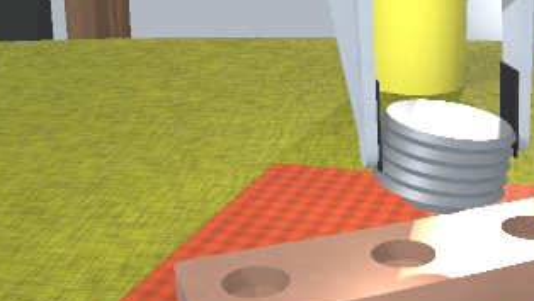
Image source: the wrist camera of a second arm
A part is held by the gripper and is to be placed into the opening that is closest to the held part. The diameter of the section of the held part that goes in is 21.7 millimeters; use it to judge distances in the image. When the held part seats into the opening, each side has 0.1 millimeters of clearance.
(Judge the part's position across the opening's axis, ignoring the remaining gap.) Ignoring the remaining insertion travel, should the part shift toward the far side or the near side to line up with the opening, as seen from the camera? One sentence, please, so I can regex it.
It should shift toward the near side.
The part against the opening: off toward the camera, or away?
away
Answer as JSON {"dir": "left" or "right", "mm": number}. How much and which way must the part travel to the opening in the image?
{"dir": "left", "mm": 10}
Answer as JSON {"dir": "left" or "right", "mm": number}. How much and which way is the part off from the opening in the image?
{"dir": "right", "mm": 10}
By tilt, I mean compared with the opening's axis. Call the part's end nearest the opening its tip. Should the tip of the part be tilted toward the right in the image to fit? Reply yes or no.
yes
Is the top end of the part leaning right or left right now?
Right
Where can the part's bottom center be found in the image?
(435, 201)
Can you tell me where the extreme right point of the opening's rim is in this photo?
(436, 254)
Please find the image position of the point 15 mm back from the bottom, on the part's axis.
(442, 159)
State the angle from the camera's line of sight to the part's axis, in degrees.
68
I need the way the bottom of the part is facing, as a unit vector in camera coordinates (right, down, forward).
[-0.14, 0.93, 0.33]
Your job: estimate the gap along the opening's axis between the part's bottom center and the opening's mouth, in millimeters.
16
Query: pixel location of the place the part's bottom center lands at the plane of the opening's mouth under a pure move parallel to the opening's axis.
(434, 245)
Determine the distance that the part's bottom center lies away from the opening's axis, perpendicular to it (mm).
12
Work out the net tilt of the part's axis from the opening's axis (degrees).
8
